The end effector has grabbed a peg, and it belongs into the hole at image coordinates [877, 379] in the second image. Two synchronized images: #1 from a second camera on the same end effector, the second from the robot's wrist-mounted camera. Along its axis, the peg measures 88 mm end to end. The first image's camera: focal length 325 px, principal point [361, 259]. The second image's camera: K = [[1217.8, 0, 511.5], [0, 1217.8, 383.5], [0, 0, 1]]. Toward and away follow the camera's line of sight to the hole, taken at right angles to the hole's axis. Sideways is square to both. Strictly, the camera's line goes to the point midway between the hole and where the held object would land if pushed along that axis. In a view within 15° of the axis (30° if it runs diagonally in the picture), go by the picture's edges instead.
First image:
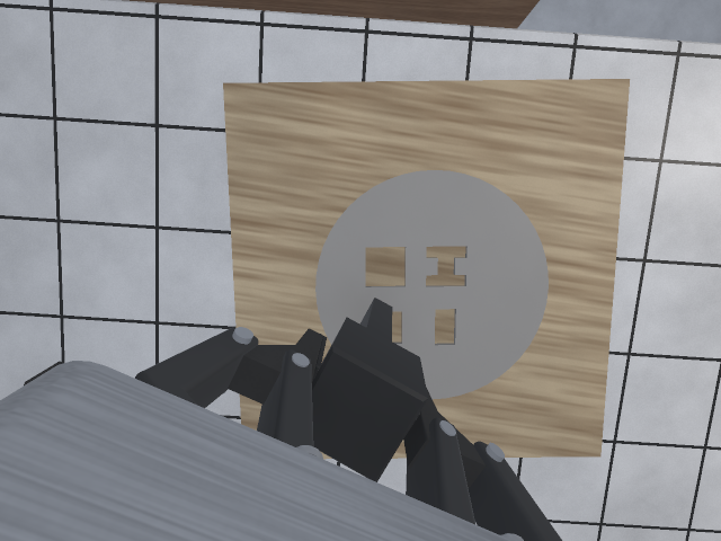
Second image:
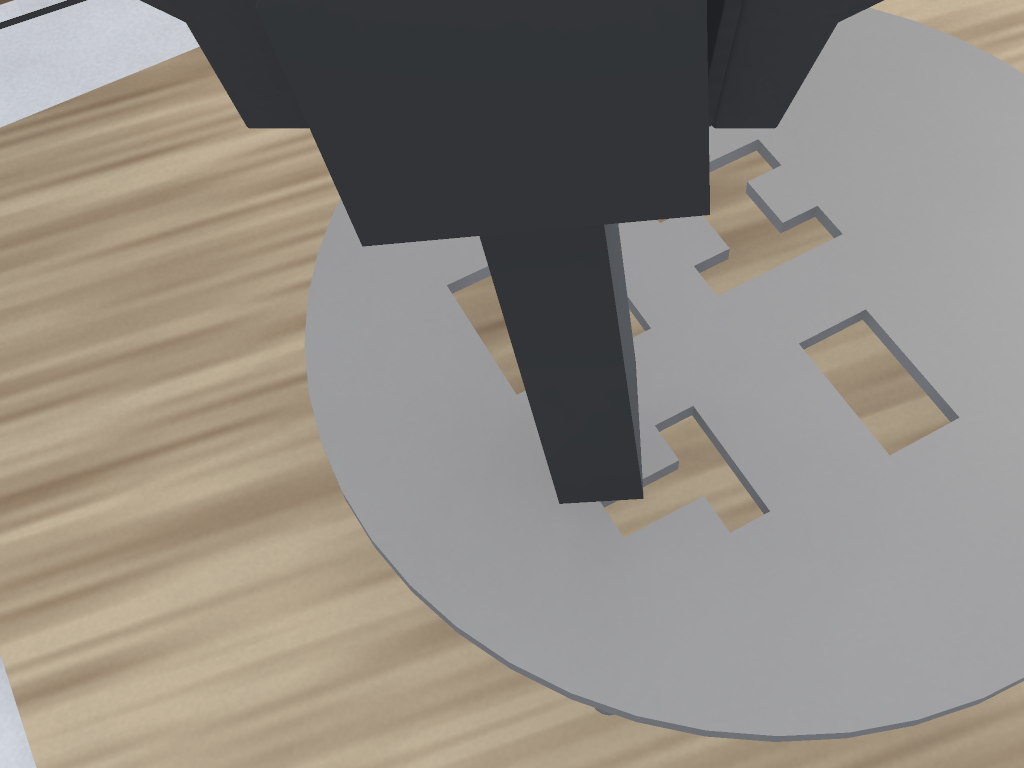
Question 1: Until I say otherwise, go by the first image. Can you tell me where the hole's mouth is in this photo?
[445, 327]
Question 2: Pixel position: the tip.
[374, 317]
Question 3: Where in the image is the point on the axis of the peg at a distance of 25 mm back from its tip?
[371, 333]
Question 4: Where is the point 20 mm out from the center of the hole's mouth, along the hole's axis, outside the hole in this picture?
[455, 340]
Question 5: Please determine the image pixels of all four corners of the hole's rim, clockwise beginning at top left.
[435, 309], [456, 309], [455, 345], [434, 345]
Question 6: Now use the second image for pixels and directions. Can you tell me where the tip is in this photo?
[598, 430]
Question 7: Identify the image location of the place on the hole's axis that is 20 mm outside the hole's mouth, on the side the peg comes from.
[909, 293]
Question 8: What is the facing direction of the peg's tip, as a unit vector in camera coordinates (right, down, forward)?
[0.15, 0.48, 0.87]
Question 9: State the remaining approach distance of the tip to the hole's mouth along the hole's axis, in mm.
8 mm
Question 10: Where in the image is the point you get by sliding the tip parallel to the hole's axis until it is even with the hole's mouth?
[598, 461]
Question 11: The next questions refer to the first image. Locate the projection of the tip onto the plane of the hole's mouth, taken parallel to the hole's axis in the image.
[374, 313]
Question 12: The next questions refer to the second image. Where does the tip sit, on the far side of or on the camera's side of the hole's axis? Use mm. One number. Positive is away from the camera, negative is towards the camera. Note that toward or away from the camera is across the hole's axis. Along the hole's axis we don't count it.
-21
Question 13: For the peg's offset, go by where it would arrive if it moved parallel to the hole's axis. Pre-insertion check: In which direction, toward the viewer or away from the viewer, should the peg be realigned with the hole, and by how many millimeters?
Away from the viewer, 21 mm
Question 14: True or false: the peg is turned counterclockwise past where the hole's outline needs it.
False
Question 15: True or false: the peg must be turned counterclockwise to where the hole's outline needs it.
True
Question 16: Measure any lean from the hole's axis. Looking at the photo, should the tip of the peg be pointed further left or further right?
It should be pointed further left.
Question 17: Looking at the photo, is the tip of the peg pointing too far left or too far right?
It's pointing too far right.
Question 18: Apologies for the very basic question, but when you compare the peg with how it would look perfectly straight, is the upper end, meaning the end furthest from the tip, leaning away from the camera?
No
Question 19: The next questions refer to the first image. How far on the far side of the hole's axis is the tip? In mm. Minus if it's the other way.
-24
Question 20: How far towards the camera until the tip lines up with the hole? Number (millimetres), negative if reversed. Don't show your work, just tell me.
-24
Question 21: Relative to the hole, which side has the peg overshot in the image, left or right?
Left
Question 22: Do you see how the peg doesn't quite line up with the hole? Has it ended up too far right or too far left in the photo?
It's ended up too far left.
